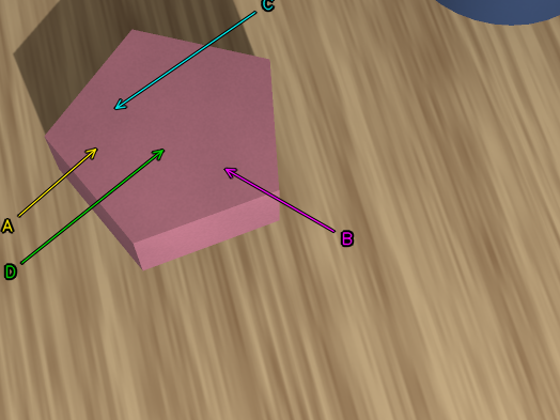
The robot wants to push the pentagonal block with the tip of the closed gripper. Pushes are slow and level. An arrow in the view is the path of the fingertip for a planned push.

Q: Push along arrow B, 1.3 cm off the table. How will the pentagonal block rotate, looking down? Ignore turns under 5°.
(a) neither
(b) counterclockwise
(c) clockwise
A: a

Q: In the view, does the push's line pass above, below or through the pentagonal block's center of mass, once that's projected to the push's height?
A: Through it
